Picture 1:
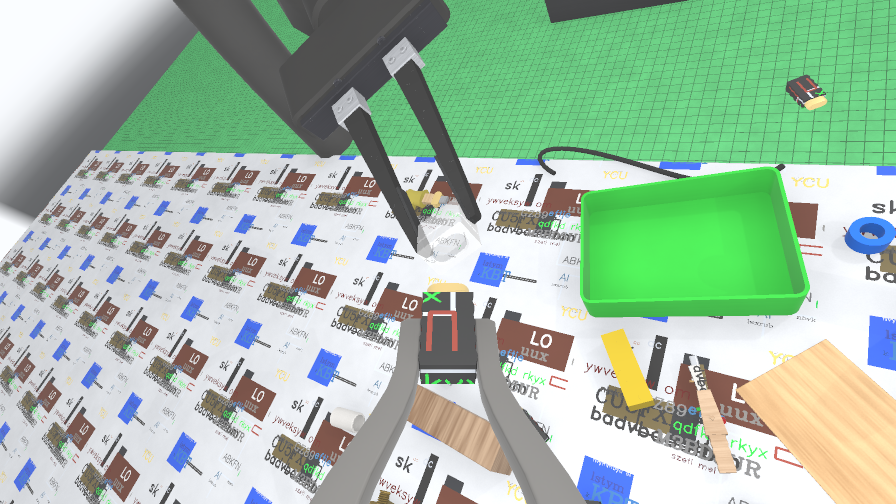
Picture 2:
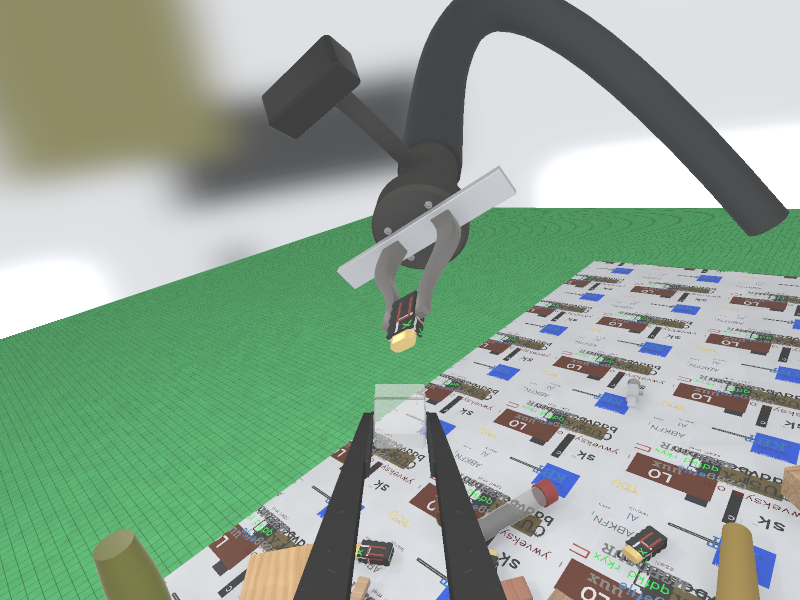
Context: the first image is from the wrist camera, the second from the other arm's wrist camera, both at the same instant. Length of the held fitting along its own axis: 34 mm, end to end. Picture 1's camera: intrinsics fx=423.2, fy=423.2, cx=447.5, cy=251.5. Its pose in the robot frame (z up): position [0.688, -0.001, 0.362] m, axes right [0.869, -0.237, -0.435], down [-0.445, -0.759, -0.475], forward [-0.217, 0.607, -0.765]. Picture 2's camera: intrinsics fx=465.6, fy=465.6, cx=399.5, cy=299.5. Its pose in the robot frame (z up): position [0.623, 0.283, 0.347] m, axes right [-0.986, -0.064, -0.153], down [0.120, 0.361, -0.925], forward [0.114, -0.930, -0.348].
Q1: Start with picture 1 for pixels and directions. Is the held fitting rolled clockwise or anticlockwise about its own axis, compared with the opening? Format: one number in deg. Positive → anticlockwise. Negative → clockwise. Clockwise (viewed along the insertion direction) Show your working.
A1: Across its tip, its midline runs from (428, 290) to (467, 290)
Matched to the opening, that would run from (432, 299) to (463, 281)
So it's rolled about 39° clockwise
So: -39
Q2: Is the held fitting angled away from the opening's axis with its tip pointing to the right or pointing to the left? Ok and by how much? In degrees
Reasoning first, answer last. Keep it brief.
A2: Tip at (447, 290)
30 mm back along its center line: (447, 362)
If it were straight, that would be at (453, 353)
The difference has a component of 6.5 px to the left
At about 3.53 px/mm, that's 6.5 / 3.53 = 1.8 mm
Its rear end leans asin(1.8 / 30) = 3° that way, so its tip points to the right
So: Right, 3°
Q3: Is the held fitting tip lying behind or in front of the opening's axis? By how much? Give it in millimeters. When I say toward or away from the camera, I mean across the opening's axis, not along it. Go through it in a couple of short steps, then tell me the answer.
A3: Picture 1: tip at (447, 290), opening at (449, 249)
Picture 2: tip at (402, 345), opening at (399, 393)
Let g be the gap along the axis, d the offset away from picture 1's camera, and s the offset to the right in picture 1
s ≈ -2.0 mm
In picture 1 it looks 13.8 mm out along the axis: 0.52 g + 0.86 d + 0.01 s = 13.8
In picture 2 it looks 23.4 mm out along the axis: 0.82 g - 0.47 d - 0.33 s = 23.4
Solving: g = 27.4 mm, d = -0.5 mm
So: In front, 0.5 mm
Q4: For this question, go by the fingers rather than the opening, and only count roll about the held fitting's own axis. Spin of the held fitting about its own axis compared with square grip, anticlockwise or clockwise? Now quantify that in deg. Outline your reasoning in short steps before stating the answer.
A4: Across its tip, its midline runs from (428, 290) to (467, 290)
Square in the fingers, that would run from (428, 290) to (467, 290)
So it's rolled about 0°
So: 0°
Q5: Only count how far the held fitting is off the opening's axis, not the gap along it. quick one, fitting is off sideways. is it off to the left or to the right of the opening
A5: to the left
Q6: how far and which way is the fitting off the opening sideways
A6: 2.0 mm left
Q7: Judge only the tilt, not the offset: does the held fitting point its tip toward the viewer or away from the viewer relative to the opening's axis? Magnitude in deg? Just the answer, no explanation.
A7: Toward, 7°
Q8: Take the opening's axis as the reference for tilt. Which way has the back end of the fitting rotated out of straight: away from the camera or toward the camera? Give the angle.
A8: Away from the camera, 7°
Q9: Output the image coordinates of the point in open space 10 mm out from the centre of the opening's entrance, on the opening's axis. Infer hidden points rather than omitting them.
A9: (450, 263)
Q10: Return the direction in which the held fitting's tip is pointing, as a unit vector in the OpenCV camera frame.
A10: [0.00, -0.62, 0.79]
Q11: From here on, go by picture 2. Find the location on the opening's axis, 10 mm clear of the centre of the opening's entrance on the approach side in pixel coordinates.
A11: (399, 375)
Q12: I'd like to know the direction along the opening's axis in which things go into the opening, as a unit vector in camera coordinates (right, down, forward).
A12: [0.00, 0.69, -0.73]
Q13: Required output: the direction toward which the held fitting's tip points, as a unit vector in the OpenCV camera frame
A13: [-0.12, 0.64, -0.76]
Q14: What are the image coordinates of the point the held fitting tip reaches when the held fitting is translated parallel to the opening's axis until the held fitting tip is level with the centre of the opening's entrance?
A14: (402, 391)
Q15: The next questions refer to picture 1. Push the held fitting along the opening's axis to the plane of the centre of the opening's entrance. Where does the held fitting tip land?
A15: (444, 248)
